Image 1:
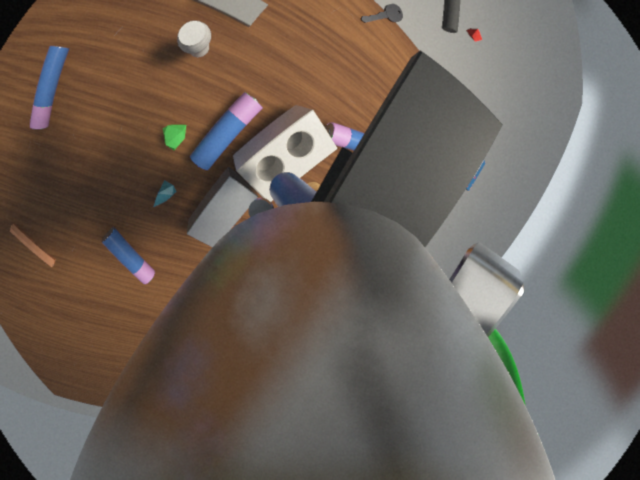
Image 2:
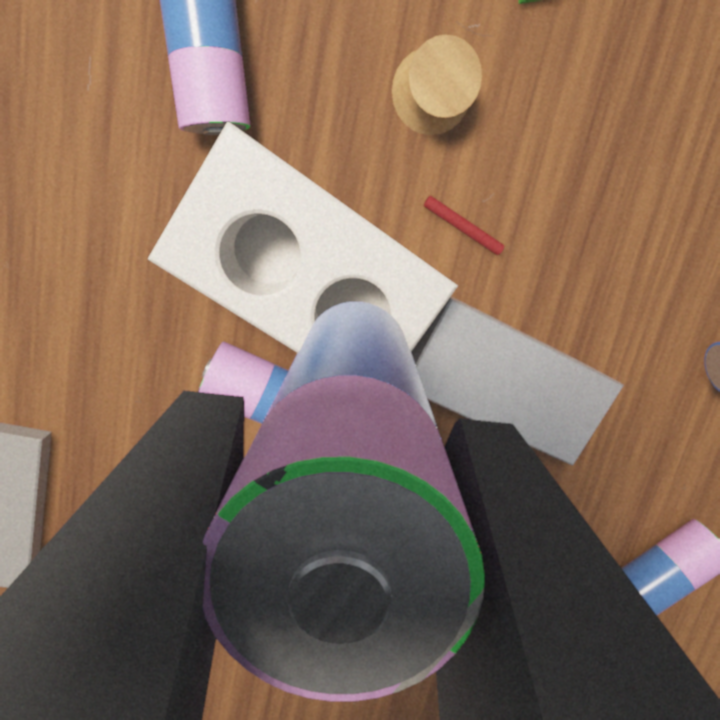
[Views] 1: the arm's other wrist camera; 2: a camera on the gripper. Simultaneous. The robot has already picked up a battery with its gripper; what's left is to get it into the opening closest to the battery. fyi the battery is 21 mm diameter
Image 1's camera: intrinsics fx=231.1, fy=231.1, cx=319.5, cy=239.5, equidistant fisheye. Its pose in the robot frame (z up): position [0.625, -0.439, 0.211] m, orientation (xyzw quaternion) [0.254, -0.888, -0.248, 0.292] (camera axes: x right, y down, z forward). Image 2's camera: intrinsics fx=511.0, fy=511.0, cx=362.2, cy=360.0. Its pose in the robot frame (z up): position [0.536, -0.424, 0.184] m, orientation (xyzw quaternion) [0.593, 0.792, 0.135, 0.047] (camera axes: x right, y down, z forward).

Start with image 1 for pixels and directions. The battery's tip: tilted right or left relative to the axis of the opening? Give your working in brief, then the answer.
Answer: Tip at (285, 187)
20 mm back along its center line: (296, 199)
If it were straight, that would be at (294, 202)
The difference has a component of 1.5 px right
At about 1.74 px/mm, that's 1.5 / 1.74 = 0.9 mm
Its tail end leans asin(0.9 / 20) = 3° that way, so its tip points left
=> left

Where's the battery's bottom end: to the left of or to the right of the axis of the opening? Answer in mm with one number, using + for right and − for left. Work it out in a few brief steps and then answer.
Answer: Tip at (285, 187), opening at (270, 169)
Gap along the axis ≈ 40.0 mm
Pushed straight in, it lands at (271, 166)
Its miss has a component of 1.4 px right
Scale that way ≈ 1.27 px/mm
Offset = 1.4 / 1.27 = 1.1 mm
=> 1.1

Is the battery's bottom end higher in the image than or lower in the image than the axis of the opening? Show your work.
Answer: Tip at (285, 187), opening at (270, 169)
Gap along the axis ≈ 40.0 mm
Pushed straight in, it lands at (271, 166)
Its miss has a component of 2.0 px toward the top of the picture
Scale that way ≈ 1.18 px/mm
Offset = 2.0 / 1.18 = 1.7 mm
=> higher
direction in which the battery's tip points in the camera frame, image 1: [-0.43, -0.51, 0.74]
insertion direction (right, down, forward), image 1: [-0.39, -0.59, 0.71]
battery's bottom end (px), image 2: (356, 352)
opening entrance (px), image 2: (353, 317)
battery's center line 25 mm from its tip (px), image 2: (353, 391)
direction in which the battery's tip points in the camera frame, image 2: [0.00, -0.26, 0.96]
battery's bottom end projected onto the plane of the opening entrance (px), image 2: (345, 316)

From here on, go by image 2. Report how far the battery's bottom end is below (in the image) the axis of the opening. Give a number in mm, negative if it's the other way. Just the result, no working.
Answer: -0.3
